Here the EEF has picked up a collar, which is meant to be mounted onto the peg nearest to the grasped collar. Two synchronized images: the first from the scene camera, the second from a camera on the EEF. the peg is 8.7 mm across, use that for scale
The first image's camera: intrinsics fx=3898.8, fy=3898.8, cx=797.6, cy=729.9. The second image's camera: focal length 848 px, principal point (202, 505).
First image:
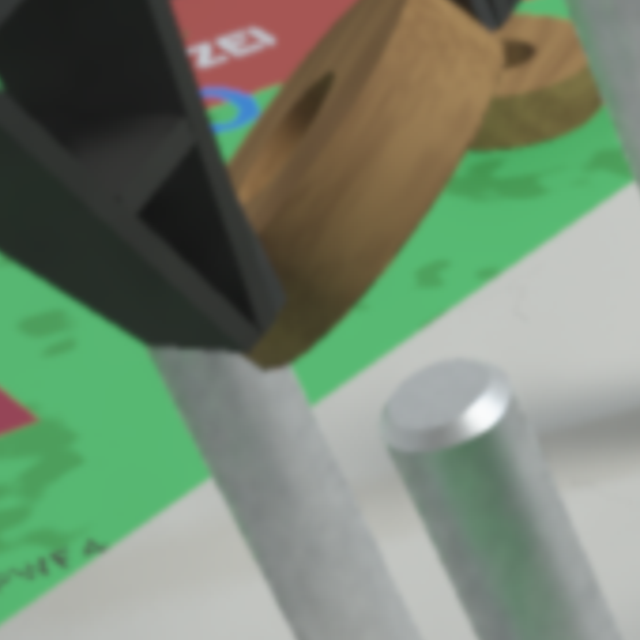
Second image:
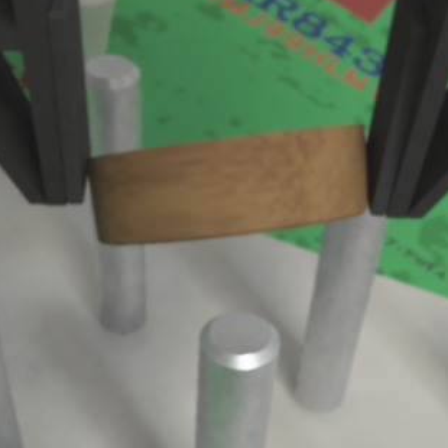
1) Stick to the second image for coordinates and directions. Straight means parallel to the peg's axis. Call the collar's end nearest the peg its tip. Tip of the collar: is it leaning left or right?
Right.
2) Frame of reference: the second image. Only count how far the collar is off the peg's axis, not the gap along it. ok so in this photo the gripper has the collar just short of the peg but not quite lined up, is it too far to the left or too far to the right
too far to the left
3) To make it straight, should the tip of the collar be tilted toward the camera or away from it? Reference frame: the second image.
The tip should be tilted 32.4° away from the camera.
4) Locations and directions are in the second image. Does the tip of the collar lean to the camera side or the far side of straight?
It leans to the camera side, by 32.4°.
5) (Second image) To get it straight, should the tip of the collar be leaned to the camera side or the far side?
Lean it 32.4° to the far side.
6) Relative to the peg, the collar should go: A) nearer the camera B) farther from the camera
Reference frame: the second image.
B
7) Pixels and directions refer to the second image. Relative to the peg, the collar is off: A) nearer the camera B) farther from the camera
A
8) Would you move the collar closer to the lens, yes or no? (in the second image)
No
